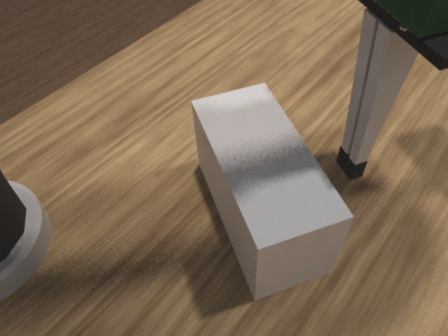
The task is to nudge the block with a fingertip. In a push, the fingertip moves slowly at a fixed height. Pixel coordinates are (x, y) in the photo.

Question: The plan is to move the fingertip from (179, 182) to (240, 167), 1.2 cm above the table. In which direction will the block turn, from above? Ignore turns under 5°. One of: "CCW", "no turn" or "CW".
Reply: CW

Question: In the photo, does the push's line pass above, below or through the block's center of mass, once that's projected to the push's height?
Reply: Above it

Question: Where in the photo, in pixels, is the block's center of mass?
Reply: (260, 184)

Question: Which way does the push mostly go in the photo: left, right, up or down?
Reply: right
